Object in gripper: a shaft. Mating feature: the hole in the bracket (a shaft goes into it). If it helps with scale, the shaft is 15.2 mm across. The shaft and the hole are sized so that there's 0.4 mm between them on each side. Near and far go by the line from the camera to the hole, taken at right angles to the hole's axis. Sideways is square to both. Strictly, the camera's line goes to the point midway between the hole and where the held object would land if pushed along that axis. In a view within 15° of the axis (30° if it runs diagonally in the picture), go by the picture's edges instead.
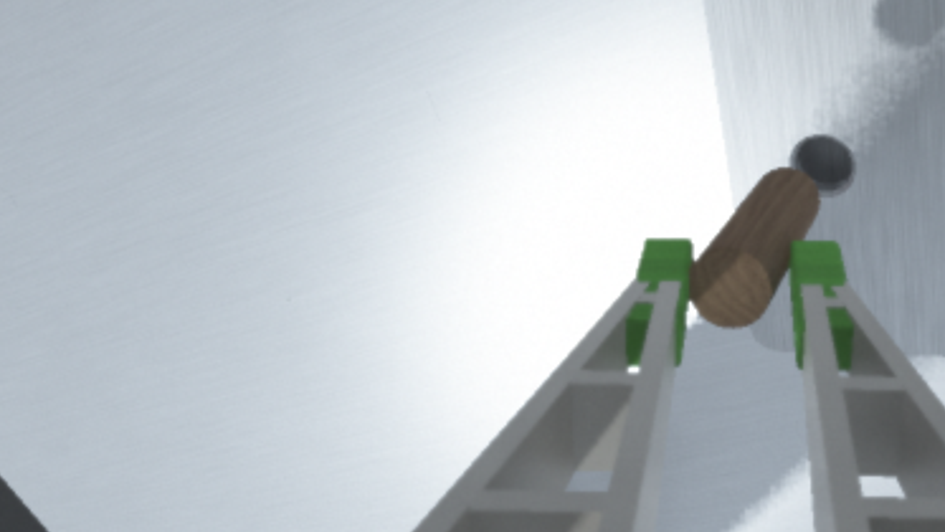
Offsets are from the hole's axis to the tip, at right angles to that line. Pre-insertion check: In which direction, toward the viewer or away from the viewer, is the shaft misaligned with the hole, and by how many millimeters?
Toward the viewer, 10.3 mm
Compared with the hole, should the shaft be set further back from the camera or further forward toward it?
Further back
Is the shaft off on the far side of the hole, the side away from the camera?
No
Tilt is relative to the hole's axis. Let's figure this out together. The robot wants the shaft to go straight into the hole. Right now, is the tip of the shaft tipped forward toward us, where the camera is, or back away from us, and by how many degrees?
Back away from us, 8 degrees.
